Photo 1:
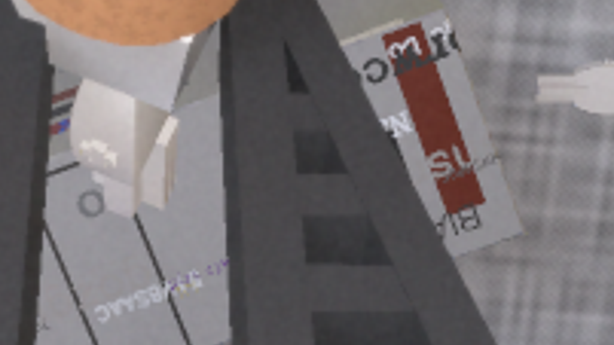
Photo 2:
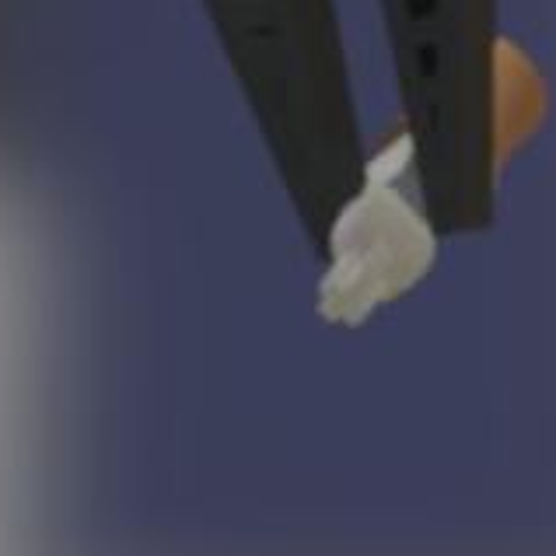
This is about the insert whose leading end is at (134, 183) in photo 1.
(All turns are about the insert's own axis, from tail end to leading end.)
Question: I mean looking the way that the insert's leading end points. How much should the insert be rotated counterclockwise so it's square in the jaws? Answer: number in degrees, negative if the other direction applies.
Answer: 24
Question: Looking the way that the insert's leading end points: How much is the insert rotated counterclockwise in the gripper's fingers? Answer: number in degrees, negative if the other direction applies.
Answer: -24
